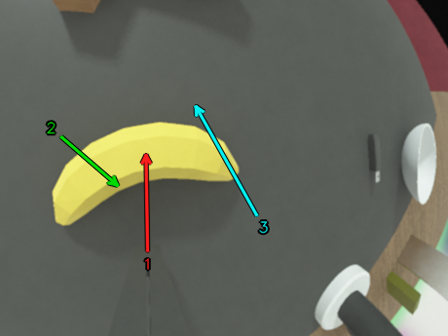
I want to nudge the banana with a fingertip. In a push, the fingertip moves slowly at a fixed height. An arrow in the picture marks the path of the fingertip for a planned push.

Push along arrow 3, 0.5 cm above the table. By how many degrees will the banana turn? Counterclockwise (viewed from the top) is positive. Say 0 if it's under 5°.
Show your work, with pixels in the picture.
The push goes from (256, 215) to (196, 106).
In the picture, it goes mostly up.
The center of mass is at (135, 165).
The push's line passes right of the center of mass.
Pushing up, right of the center of mass, turns it counterclockwise.
Answer: 36
